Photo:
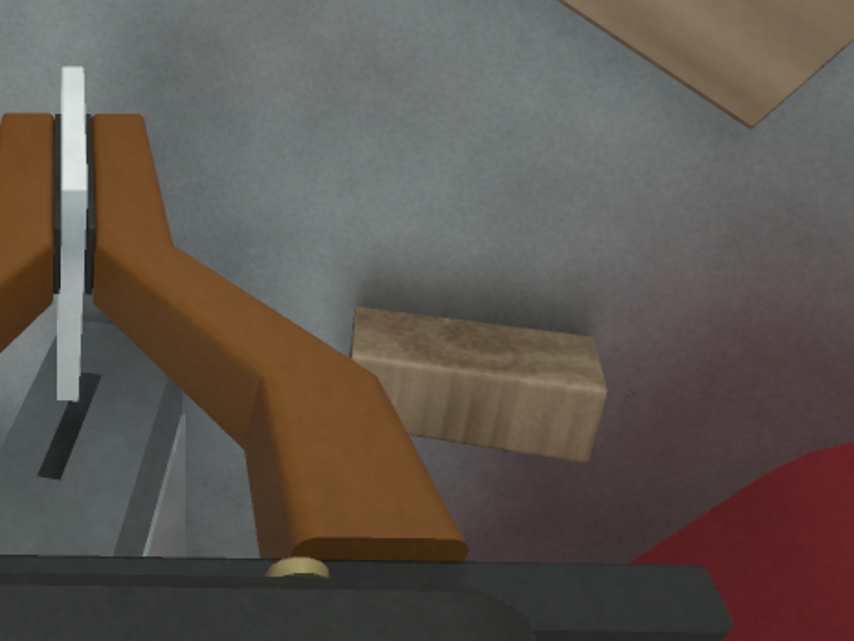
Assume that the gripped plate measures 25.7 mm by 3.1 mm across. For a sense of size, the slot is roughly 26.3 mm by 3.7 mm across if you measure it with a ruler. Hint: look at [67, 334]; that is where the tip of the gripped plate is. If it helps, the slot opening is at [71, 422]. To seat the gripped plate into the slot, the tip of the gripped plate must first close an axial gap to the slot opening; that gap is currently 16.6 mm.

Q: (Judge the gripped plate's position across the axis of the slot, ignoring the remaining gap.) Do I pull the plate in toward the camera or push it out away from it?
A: Pull it in toward the camera, 0.9 mm.
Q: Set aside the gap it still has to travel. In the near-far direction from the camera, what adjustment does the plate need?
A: Move it nearer the camera.
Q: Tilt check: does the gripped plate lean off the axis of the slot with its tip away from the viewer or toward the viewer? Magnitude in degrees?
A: 14.3 degrees away
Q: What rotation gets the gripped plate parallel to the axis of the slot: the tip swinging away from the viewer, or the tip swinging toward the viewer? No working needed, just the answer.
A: Toward
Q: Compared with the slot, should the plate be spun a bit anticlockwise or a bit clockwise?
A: clockwise
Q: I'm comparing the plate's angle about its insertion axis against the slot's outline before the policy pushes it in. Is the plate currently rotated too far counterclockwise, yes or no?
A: Yes.
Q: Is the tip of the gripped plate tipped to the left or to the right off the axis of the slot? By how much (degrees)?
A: 3.7 degrees left
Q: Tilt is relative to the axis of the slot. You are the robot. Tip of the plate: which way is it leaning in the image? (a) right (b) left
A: b
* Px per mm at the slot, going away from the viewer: 4.1
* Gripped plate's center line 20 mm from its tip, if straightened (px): [59, 222]
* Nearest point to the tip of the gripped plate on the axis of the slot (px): [65, 338]
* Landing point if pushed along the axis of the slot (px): [73, 418]
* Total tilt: 14.8 degrees
